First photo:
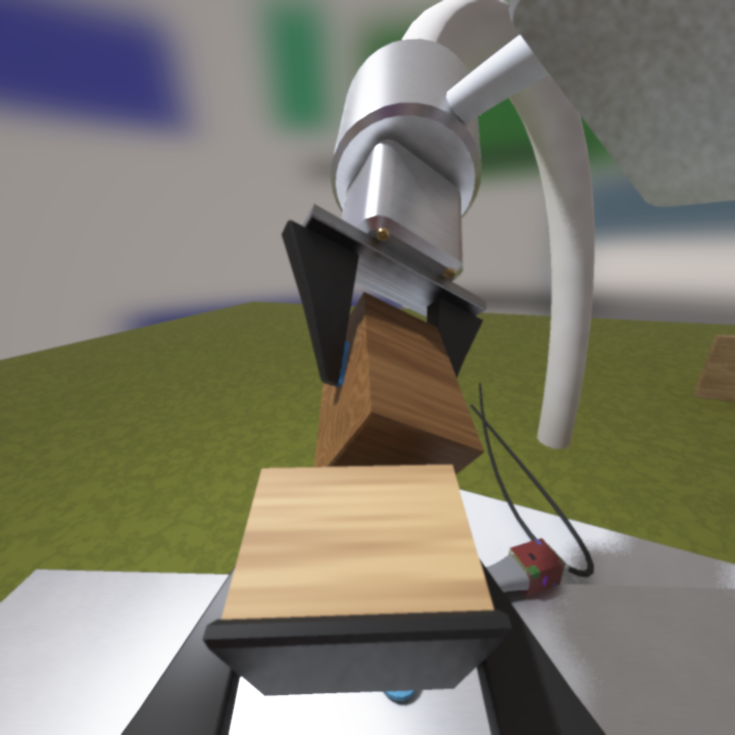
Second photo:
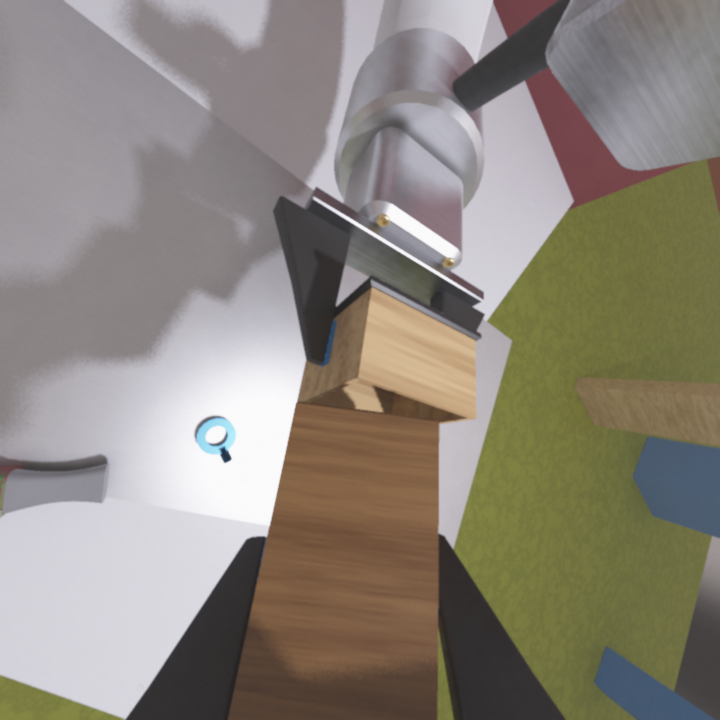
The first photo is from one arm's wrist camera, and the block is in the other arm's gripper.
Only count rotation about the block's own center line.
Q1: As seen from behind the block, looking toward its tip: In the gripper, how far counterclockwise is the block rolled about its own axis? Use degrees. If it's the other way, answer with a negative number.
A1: -2
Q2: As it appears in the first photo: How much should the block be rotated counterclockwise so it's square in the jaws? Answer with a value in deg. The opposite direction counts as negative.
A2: -2
